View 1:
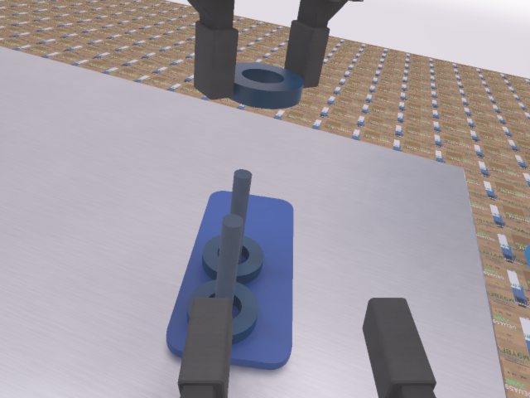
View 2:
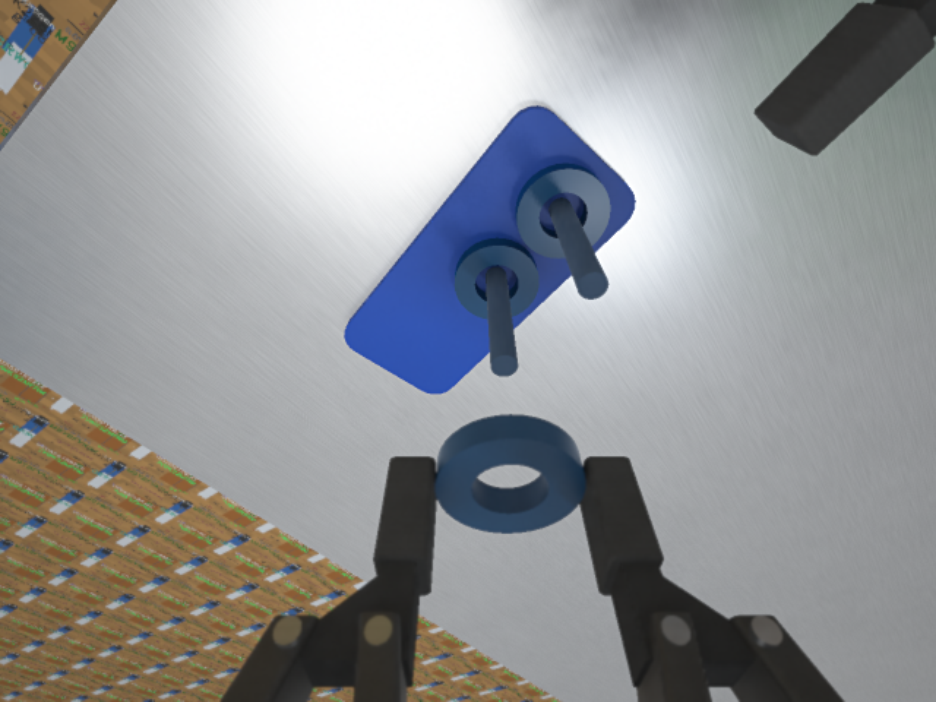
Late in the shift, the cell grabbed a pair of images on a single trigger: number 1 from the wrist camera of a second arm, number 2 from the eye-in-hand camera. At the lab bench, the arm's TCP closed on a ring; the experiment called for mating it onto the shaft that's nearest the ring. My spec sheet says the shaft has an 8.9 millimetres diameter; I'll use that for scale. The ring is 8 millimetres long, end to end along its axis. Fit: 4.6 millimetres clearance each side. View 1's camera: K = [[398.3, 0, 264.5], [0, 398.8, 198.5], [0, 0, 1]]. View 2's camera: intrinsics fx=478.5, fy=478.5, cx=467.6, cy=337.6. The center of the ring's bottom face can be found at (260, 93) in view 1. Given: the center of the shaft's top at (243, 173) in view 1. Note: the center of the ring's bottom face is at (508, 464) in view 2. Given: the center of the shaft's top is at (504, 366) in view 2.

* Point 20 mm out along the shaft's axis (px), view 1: (247, 137)
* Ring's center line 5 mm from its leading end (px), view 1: (262, 81)
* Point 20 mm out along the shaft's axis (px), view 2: (508, 410)
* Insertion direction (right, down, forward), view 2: [0.00, -0.58, 0.81]
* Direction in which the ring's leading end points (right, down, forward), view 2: [0.01, -0.58, 0.81]
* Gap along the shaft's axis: 42 mm
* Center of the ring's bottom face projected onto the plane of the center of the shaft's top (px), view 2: (499, 358)
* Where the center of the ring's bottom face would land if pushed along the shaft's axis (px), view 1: (249, 176)
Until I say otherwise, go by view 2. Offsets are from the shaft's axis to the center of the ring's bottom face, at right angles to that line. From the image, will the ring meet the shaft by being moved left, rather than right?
No
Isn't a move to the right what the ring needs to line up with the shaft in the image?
Yes
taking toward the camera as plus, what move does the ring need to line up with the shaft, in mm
-4 mm
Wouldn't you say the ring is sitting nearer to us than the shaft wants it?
Yes
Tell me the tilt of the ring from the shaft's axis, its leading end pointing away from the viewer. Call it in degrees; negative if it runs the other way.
0.0
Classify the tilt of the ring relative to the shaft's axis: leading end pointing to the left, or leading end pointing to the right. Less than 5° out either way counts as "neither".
neither
